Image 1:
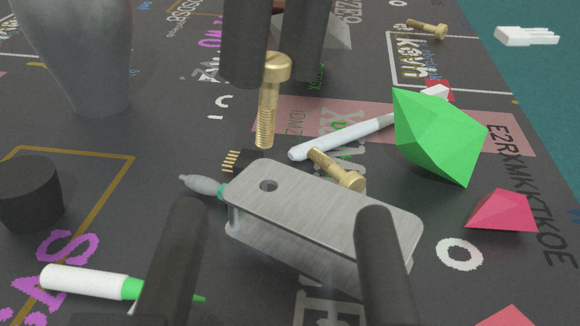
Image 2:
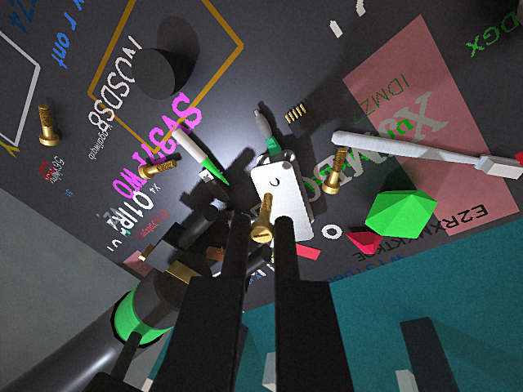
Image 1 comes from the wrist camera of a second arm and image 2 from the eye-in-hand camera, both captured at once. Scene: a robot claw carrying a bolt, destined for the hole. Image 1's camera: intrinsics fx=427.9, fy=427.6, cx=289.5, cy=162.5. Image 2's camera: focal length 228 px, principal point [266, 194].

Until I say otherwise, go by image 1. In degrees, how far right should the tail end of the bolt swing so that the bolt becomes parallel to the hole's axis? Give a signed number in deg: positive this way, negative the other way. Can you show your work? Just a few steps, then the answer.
Leading end at [264, 144]
30 mm back along its center line: [270, 82]
If it were straight, that would be at [263, 82]
The difference has a component of 6.9 px right
At about 2.52 px/mm, that's 6.9 / 2.52 = 2.7 mm
Its tail end leans asin(2.7 / 30) = 5° that way, so its leading end points left
So: -5
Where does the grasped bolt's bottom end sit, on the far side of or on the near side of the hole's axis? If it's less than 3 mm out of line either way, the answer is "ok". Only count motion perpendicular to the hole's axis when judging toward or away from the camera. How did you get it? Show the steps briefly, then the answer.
Image 1: leading end at [264, 144], hole at [268, 185]
Image 2: leading end at [268, 196], hole at [274, 182]
Let g be the gap along the axis, d the offset away from image 1's camera, and s the offset to the right in image 1
s ≈ -1.9 mm
In image 1 it looks 18.3 mm out along the axis: 0.76 g + 0.65 d = 18.3
In image 2 it looks 11.7 mm out along the axis: 0.54 g - 0.78 d + 0.33 s = 11.7
Solving: g = 23.6 mm, d = 0.5 mm
So: ok
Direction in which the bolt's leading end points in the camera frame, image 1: [-0.12, 0.79, 0.60]
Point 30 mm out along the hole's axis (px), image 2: [268, 202]
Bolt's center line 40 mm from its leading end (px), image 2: [261, 235]
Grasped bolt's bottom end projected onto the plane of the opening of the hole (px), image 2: [273, 180]
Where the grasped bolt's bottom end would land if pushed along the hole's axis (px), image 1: [264, 185]
